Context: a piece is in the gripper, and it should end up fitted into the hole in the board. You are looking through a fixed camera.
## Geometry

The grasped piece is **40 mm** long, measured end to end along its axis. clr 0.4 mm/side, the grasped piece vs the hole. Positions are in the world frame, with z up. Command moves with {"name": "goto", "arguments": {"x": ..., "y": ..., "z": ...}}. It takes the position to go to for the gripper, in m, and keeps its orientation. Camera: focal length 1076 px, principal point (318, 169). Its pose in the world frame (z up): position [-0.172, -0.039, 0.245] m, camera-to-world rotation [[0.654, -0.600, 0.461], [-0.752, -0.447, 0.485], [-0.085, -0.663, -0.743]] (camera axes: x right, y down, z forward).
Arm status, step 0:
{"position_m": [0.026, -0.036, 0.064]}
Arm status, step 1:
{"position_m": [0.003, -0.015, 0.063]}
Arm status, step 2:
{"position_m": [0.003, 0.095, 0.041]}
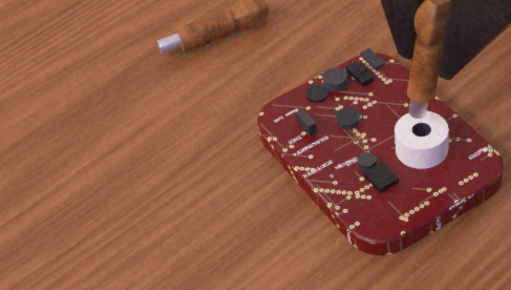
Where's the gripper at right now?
[0.003, 0.095, 0.041]
